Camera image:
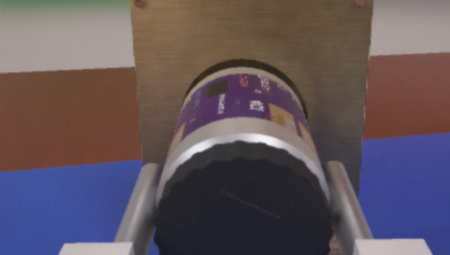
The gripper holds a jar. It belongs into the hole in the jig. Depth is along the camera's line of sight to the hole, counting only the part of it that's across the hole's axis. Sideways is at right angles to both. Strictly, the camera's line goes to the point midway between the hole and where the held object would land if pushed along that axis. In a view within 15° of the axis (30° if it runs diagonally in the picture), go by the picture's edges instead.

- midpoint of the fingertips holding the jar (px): (242, 175)
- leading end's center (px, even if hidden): (241, 126)
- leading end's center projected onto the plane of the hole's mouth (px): (243, 123)
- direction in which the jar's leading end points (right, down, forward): [0.00, -0.43, 0.90]
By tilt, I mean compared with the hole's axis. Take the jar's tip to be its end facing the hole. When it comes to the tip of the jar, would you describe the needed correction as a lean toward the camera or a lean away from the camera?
Away
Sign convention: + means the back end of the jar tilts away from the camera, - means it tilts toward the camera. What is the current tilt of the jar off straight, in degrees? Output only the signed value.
+4.0
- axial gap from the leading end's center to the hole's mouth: 5.3 mm
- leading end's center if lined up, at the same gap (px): (241, 126)
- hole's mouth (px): (242, 123)
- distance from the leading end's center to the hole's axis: 0.0 mm
